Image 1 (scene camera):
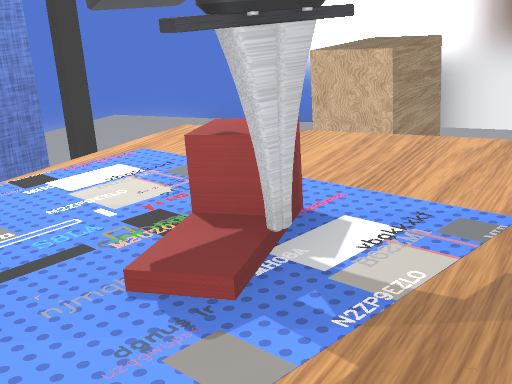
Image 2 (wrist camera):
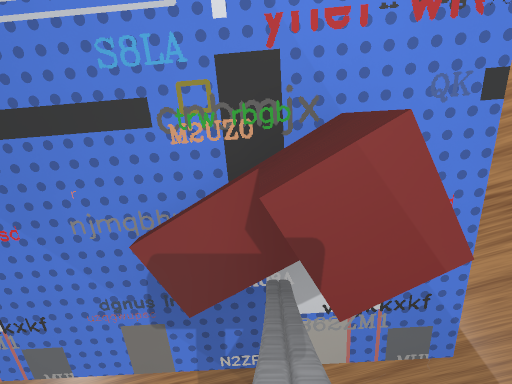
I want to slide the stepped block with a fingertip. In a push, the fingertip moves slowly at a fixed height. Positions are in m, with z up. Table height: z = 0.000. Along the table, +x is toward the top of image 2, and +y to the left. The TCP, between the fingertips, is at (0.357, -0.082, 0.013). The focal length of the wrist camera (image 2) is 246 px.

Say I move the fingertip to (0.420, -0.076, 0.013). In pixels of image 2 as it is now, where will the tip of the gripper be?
(267, 171)

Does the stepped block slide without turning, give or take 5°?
No.
